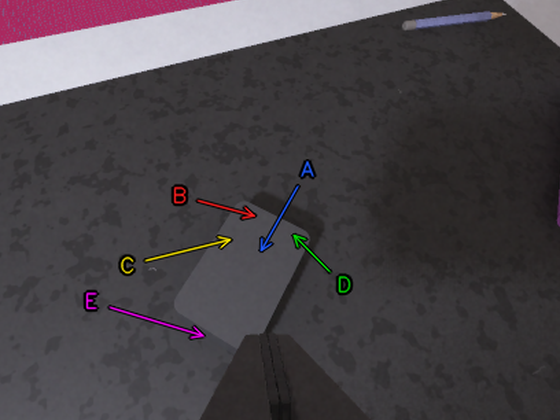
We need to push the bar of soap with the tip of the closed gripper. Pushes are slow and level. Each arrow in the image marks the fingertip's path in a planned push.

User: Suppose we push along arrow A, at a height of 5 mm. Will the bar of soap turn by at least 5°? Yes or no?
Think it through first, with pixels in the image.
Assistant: The push goes from (298, 186) to (261, 250).
In the image, it goes mostly down.
The center of mass is at (244, 275).
The push's line passes through the center of mass.
Pushing down, through the center of mass, slides it with almost no turn.
Answer: No
